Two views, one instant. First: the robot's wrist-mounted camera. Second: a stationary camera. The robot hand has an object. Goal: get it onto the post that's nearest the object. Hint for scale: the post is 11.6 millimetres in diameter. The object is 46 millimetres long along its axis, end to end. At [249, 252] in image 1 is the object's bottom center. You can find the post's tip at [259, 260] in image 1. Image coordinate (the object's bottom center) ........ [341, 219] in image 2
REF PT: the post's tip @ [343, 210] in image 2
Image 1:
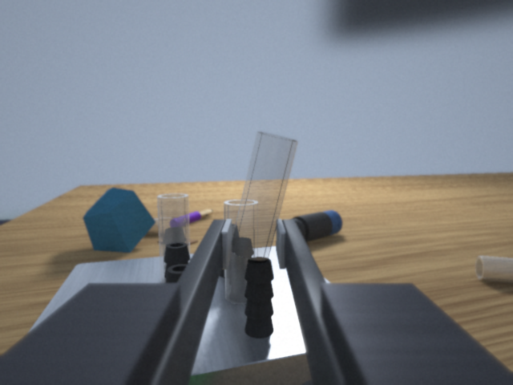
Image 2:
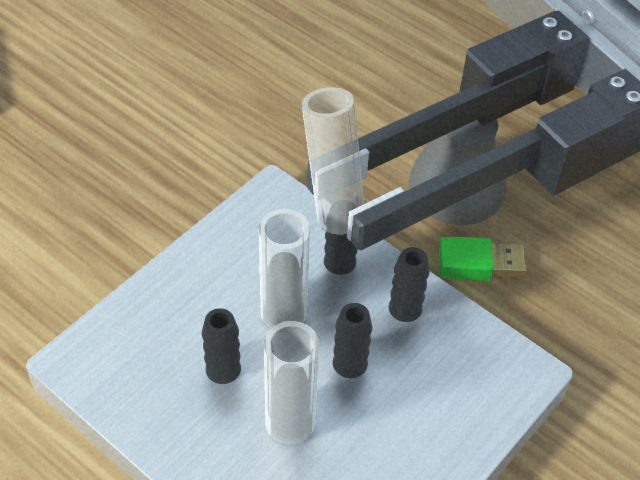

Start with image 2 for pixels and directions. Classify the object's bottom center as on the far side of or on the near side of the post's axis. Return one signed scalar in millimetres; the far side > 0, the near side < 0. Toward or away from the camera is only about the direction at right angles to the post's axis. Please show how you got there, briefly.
Image 2: bottom at [341, 219], post at [343, 210]
Image 1: bottom at [249, 252], post at [259, 260]
Let g be the gap along the axis, d the offset away from image 2's camera, and s the offset to the right in image 2
s ≈ -0.5 mm
In image 2 it looks -2.9 mm out along the axis: 0.63 g + 0.77 d = -2.9
In image 1 it looks 3.0 mm out along the axis: 0.94 g - 0.2 d - 0.27 s = 3.0
Solving: g = 1.9 mm, d = -5.3 mm
Answer: -5.3
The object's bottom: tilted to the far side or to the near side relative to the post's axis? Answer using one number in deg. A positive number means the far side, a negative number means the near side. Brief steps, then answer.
If it were straight, the object would be seen about 39° from end-on
It's seen about 50° from end-on
Its back end leans 50 - 39 = 11° to the far side, so its bottom points to the near side
Answer: -11
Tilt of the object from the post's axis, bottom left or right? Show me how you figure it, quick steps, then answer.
Bottom at [341, 219]
30 mm back along its center line: [332, 145]
If it were straight, that would be at [346, 157]
The difference has a component of 14.3 px left
At about 3.27 px/mm, that's 14.3 / 3.27 = 4.4 mm
Its back end leans asin(4.4 / 30) = 8° that way, so its bottom points right
Answer: Right
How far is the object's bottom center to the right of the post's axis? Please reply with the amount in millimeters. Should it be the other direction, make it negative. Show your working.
Bottom at [341, 219], post at [343, 210]
Gap along the axis ≈ 1.9 mm
Pushed straight on, it lands at [341, 222]
Its miss has a component of 1.5 px left
Scale that way ≈ 3.04 px/mm
Offset = 1.5 / 3.04 = 0.5 mm
Answer: -0.5
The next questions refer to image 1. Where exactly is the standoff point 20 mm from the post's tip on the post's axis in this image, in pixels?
[259, 208]
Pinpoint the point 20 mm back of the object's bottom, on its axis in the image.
[261, 203]
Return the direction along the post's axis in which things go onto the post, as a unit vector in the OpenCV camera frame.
[0.00, 0.99, 0.14]
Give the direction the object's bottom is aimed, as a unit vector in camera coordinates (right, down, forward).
[-0.23, 0.96, 0.13]
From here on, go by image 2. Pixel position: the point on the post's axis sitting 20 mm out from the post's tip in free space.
[346, 170]
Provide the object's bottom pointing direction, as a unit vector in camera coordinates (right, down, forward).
[0.10, 0.75, 0.66]
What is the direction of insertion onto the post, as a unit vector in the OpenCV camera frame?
[-0.03, 0.61, 0.79]
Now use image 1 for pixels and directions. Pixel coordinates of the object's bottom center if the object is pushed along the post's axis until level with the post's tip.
[249, 257]
